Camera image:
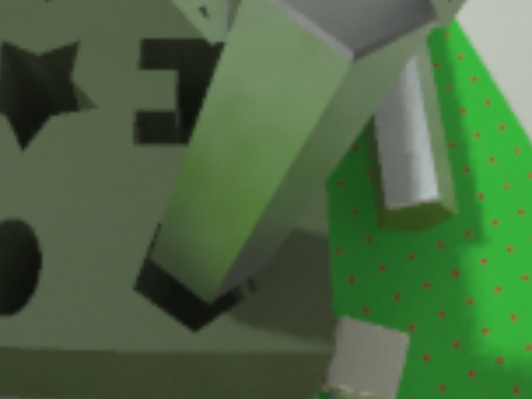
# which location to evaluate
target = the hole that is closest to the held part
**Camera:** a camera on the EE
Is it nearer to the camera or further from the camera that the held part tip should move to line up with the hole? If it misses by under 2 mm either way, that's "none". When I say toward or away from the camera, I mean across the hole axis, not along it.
nearer

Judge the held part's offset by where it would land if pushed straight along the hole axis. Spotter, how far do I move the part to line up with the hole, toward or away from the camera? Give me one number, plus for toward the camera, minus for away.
+3.8 mm

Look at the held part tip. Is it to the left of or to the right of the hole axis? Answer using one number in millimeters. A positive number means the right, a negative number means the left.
4.6

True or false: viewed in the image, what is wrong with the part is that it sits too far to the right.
True

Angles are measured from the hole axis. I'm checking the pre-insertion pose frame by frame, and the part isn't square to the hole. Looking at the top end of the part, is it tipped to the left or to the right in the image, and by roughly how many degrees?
To the right, about 11°

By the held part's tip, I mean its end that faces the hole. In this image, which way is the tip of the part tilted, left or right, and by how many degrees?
Left, 11 degrees

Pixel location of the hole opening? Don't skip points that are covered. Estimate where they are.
(195, 270)

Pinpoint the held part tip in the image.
(207, 246)

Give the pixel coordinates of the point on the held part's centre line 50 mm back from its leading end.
(241, 178)

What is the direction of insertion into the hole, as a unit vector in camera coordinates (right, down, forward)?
[-0.12, 0.52, 0.85]

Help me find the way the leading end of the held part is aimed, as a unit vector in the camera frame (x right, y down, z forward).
[-0.32, 0.50, 0.80]

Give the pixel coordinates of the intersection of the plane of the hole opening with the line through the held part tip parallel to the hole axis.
(208, 259)

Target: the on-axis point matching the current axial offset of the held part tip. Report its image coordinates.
(194, 258)
